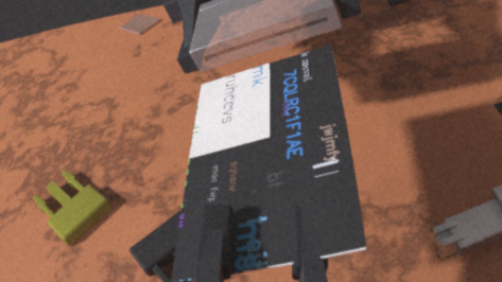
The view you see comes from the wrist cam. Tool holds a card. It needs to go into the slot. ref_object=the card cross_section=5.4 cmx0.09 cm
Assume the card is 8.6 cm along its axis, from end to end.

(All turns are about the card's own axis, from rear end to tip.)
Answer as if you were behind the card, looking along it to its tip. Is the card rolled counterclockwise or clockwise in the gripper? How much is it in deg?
Counterclockwise, 21.9 deg
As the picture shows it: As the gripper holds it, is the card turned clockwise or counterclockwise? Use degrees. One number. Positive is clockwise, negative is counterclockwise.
-21.9
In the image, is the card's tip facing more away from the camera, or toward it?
Away
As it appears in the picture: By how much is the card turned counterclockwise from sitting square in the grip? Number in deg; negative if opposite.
21.9
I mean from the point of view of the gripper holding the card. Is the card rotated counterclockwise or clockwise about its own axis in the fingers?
Counterclockwise
